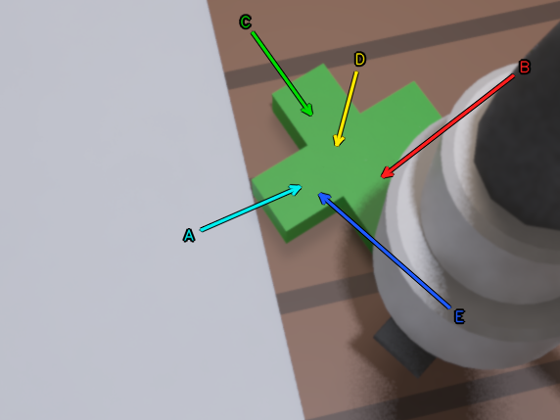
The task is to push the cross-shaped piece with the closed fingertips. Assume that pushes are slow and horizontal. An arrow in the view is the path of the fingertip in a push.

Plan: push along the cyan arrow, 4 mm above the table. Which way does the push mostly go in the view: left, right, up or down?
right

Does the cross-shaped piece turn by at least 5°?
No
